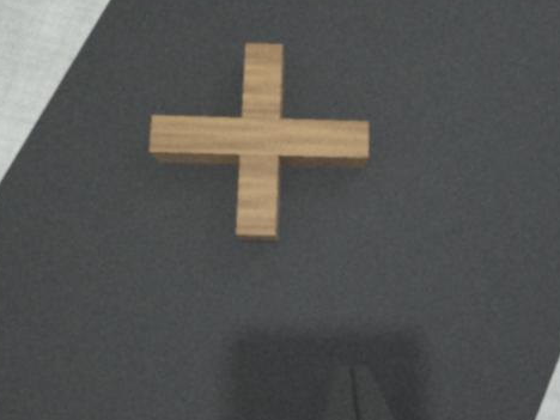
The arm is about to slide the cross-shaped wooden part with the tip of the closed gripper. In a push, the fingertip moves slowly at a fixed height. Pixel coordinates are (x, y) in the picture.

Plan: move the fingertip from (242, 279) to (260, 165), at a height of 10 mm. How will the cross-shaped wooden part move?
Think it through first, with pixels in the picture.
In the picture, it goes mostly up.
The center of mass is at (261, 142).
The push's line passes through the center of mass.
Pushing up, through the center of mass, slides it with almost no turn.
Answer: It slides along with almost no turn.
